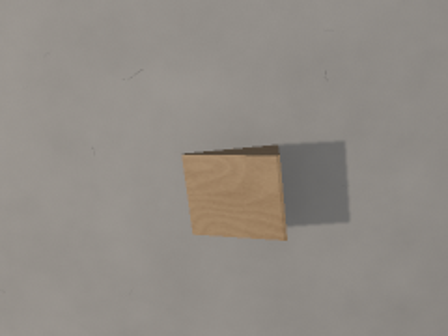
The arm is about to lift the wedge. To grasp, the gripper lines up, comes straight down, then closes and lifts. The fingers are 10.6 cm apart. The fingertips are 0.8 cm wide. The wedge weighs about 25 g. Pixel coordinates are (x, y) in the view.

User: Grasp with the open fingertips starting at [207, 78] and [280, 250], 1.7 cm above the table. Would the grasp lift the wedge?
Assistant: Yes
